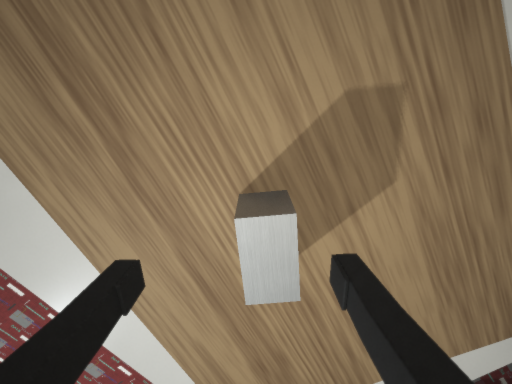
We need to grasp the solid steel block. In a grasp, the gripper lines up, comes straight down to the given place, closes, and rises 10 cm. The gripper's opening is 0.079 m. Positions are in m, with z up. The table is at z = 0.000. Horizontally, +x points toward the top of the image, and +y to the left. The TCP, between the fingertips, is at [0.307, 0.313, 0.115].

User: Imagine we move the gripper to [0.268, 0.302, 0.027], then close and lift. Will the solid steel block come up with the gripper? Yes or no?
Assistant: Yes

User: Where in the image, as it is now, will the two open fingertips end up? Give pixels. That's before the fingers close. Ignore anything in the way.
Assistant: [211, 244] and [307, 241]

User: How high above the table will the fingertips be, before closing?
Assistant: 0.027 m

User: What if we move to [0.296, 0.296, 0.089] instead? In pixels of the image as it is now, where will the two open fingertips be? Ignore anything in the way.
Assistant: [198, 257] and [344, 253]

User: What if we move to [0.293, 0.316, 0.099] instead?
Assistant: [154, 275] and [310, 271]
